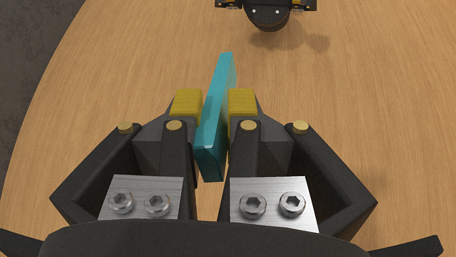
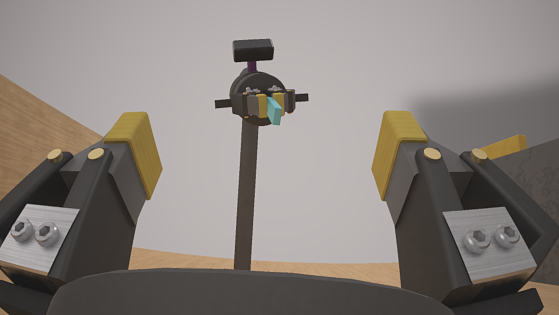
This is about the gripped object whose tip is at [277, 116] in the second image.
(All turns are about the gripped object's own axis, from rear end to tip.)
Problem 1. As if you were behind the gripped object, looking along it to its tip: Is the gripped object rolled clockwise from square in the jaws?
no
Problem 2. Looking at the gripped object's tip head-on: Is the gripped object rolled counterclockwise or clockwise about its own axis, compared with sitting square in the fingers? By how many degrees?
clockwise, 10°
